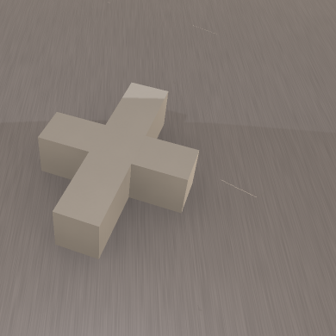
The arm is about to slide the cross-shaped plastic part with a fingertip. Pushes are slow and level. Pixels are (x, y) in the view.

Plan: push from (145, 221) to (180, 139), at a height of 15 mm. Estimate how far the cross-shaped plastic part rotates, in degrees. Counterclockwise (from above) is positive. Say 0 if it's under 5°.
43
